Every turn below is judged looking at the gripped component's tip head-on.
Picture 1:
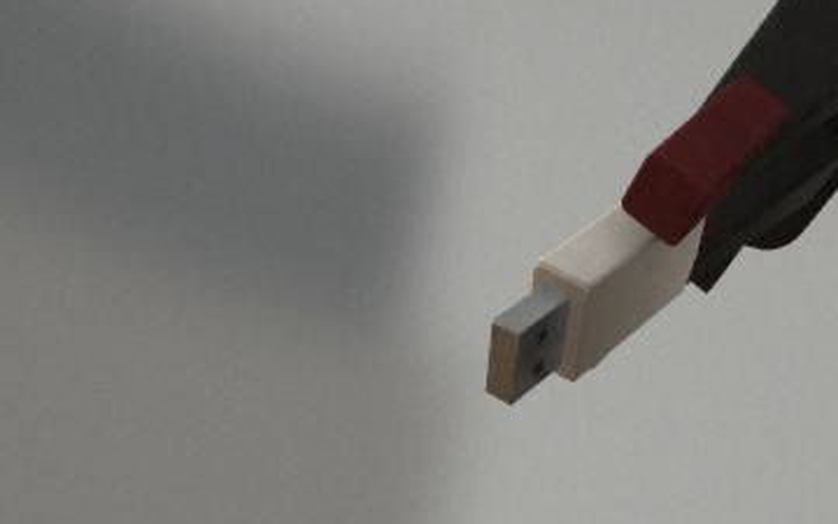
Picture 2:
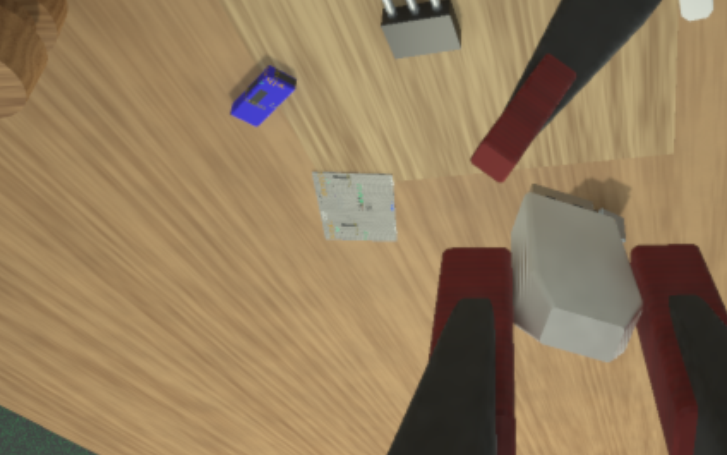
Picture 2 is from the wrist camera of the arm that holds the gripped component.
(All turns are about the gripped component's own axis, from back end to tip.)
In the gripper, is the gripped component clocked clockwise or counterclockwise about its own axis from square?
Counterclockwise
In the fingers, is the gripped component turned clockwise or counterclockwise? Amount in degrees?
19 degrees counterclockwise
